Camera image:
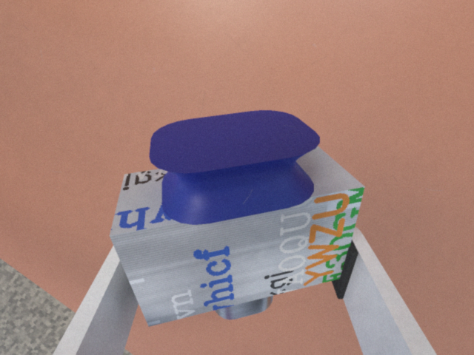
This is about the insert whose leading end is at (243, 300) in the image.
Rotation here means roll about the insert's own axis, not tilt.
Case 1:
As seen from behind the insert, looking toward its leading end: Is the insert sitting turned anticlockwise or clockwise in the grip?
anticlockwise

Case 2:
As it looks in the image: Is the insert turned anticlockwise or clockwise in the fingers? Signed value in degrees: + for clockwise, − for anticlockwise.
-13

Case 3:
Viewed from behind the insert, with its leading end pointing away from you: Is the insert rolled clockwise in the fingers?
no
